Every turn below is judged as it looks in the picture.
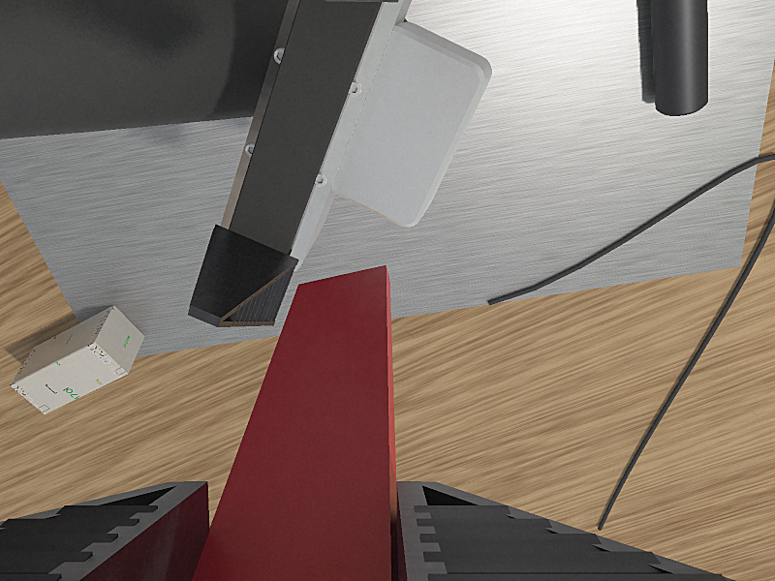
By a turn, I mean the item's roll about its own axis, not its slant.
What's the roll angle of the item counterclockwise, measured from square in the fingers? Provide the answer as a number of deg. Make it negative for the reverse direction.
13

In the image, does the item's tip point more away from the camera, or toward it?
away
